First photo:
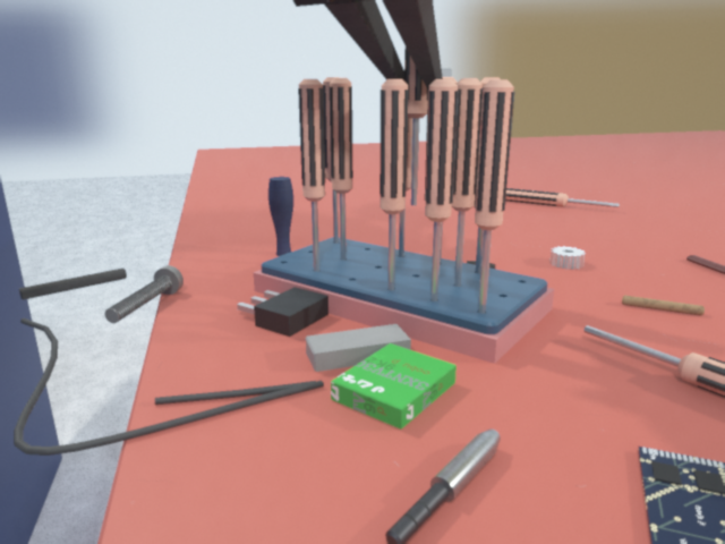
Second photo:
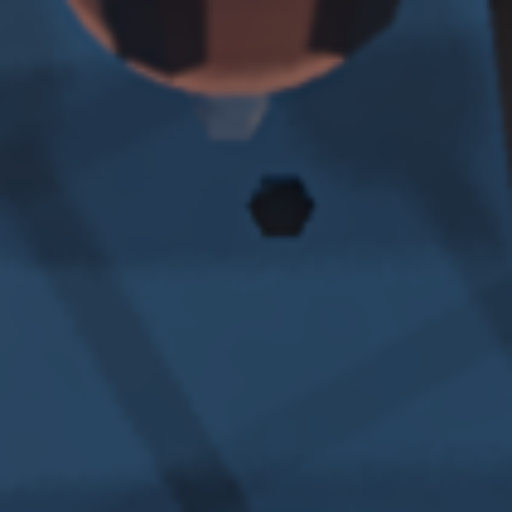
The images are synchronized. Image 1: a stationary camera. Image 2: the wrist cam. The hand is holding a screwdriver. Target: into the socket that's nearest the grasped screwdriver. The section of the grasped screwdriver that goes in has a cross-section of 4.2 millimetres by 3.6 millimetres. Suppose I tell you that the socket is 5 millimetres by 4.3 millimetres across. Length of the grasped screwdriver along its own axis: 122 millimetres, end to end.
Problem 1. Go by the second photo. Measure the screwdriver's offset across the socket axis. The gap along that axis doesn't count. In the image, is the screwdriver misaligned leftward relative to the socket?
Yes
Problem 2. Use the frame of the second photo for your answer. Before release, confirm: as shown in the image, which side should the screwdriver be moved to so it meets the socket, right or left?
Right
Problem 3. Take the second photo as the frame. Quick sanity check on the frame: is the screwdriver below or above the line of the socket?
Above
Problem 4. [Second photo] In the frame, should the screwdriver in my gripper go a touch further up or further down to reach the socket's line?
down
